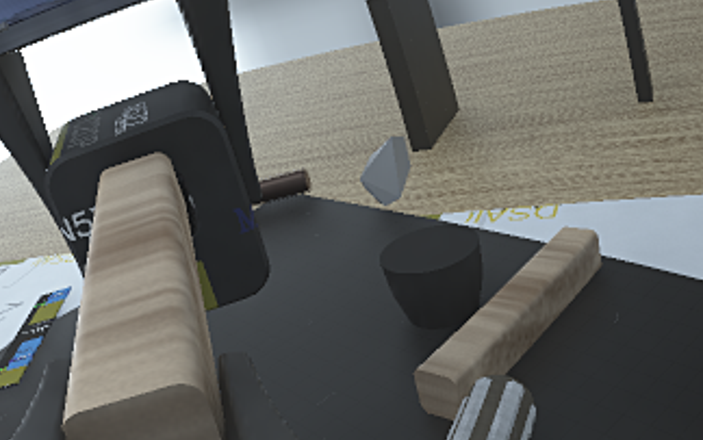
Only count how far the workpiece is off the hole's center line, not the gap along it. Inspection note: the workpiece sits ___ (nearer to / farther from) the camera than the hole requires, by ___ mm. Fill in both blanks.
Nearer to, 6.8 mm
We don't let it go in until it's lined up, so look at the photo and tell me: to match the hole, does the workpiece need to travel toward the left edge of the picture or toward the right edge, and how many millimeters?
Toward the right edge, 1.9 mm
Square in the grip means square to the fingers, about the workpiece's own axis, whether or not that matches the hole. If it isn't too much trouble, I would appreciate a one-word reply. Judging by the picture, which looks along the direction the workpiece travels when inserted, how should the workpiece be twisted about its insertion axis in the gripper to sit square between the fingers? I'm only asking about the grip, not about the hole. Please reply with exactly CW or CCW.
CW
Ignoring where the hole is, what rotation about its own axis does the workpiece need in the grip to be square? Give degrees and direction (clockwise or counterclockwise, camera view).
16.9° clockwise
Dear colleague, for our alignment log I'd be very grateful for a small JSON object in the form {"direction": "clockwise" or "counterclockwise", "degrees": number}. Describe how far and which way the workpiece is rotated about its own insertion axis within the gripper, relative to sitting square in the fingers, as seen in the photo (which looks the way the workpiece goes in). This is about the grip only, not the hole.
{"direction": "counterclockwise", "degrees": 16.9}
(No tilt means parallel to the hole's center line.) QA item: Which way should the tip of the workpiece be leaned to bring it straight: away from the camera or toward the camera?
The tip should be leaned 2.3° toward the camera.
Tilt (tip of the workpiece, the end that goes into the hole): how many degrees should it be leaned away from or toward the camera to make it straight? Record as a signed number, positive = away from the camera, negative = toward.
-2.3°
